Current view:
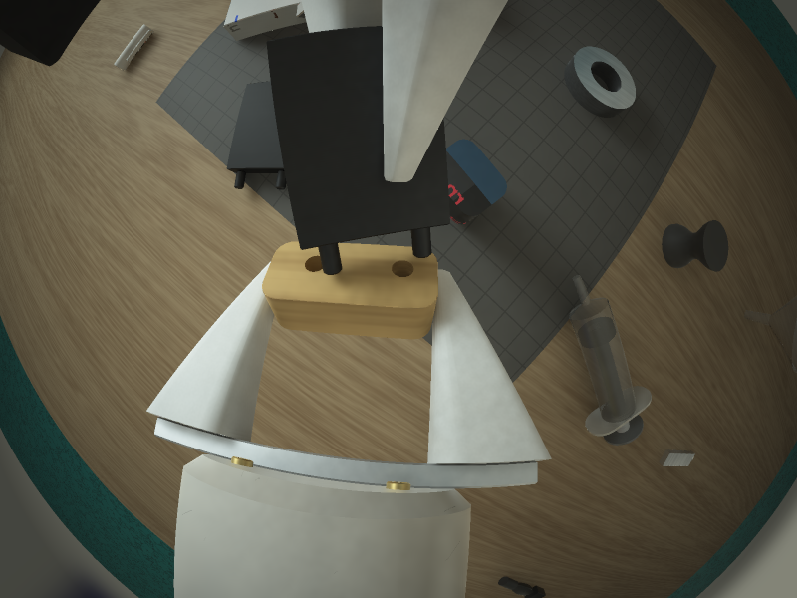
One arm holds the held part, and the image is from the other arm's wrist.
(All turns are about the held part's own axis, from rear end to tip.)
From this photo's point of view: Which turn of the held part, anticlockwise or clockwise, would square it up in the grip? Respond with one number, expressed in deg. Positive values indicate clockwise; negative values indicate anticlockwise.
-24
